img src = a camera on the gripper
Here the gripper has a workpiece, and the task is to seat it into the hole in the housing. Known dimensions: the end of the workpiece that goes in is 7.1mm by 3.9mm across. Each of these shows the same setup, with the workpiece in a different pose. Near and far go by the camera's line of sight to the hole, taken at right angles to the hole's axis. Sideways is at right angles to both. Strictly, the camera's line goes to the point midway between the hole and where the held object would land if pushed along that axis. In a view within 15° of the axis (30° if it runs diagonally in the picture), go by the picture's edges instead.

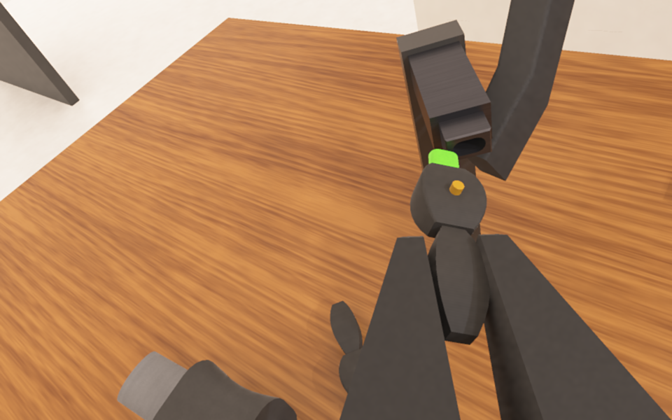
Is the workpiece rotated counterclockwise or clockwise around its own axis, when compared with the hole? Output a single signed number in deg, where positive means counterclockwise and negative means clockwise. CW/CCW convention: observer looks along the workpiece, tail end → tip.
-26
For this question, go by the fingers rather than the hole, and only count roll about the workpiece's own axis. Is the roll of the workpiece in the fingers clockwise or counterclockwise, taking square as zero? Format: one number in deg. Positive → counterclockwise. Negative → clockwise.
-14
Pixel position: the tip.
(442, 156)
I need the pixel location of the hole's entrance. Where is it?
(469, 146)
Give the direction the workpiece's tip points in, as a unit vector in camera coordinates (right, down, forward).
[0.09, -0.74, 0.66]

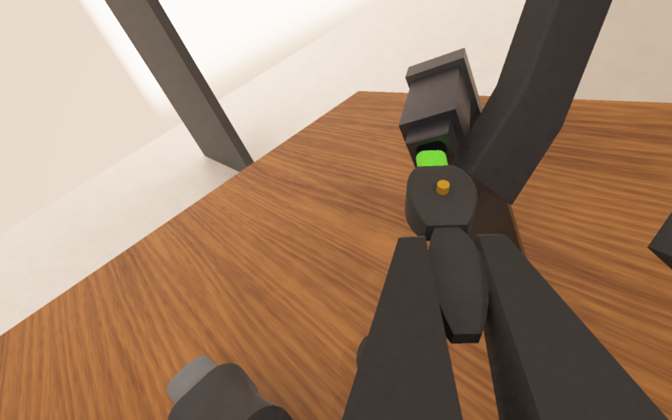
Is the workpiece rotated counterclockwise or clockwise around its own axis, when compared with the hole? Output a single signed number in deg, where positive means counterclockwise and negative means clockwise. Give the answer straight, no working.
-23
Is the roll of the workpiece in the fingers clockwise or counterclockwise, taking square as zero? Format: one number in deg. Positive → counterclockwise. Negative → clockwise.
0
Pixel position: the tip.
(430, 156)
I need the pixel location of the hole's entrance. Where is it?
(431, 150)
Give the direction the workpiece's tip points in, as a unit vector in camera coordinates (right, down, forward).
[0.00, -0.74, 0.67]

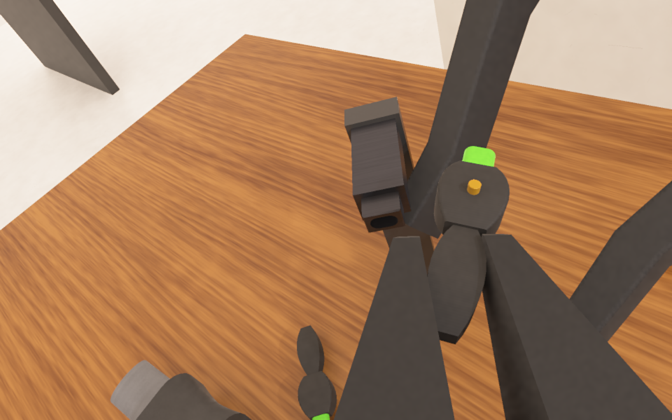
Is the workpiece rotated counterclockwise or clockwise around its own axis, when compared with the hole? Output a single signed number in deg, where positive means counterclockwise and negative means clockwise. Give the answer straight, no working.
-14
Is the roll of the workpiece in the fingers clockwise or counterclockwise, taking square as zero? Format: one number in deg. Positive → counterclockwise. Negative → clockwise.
1
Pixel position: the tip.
(480, 153)
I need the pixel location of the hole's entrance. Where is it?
(384, 222)
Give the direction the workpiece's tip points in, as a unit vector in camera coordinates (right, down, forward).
[0.31, -0.75, 0.58]

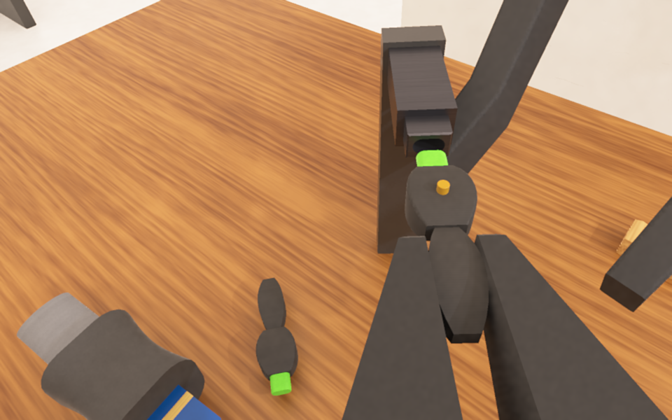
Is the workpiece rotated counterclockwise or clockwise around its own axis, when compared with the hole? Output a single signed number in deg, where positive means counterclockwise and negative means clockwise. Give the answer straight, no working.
0
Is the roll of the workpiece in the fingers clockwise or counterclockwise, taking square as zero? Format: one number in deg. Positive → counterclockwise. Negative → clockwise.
0
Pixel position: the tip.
(430, 156)
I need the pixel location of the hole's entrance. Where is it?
(428, 146)
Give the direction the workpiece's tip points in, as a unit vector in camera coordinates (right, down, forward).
[0.00, -0.74, 0.67]

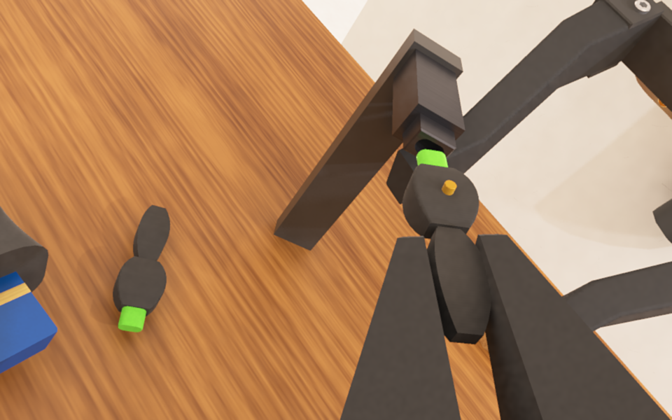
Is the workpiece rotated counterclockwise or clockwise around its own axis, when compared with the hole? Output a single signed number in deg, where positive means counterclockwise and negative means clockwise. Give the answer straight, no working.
18
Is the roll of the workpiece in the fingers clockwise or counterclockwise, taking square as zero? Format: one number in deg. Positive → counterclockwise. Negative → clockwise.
-14
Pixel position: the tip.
(430, 156)
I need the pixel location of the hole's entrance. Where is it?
(429, 149)
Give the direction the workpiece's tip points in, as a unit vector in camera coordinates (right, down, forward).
[0.00, -0.74, 0.67]

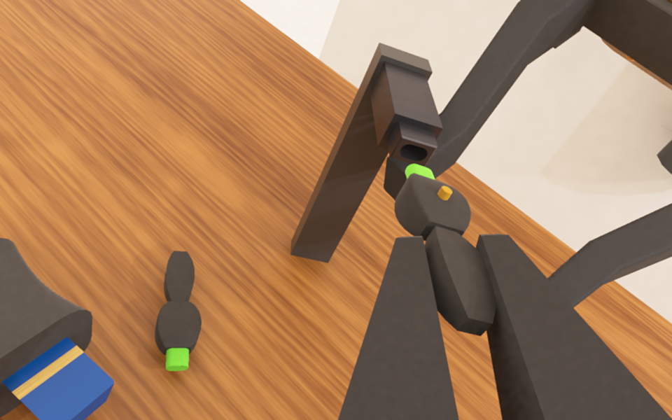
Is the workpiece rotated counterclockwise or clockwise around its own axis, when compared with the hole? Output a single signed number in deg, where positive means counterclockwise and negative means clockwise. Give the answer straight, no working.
-3
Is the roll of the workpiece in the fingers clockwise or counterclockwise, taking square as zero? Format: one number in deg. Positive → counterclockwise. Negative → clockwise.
-26
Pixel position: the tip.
(418, 172)
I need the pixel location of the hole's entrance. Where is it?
(413, 152)
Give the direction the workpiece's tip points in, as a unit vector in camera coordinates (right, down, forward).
[-0.06, -0.61, 0.79]

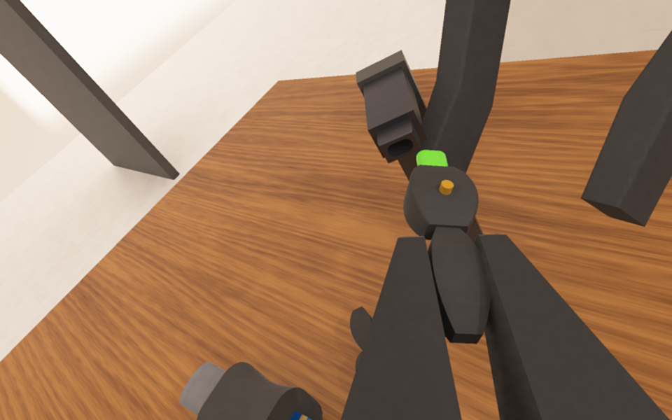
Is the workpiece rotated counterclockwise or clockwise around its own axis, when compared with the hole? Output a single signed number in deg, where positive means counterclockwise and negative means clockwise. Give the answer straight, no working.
-32
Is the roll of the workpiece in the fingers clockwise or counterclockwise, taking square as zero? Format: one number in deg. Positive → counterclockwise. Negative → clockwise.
-8
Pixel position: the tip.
(430, 156)
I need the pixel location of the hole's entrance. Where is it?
(400, 147)
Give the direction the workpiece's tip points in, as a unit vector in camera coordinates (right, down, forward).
[0.00, -0.74, 0.67]

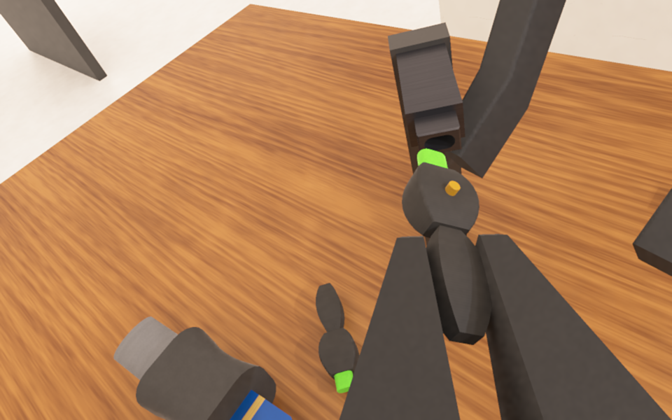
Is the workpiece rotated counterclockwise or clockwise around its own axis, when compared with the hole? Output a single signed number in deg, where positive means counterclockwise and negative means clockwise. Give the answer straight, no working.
-34
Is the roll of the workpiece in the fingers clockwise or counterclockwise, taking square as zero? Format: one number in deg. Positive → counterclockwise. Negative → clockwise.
-22
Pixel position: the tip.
(430, 156)
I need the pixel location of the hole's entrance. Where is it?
(439, 143)
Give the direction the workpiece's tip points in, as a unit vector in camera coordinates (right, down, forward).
[0.00, -0.74, 0.67]
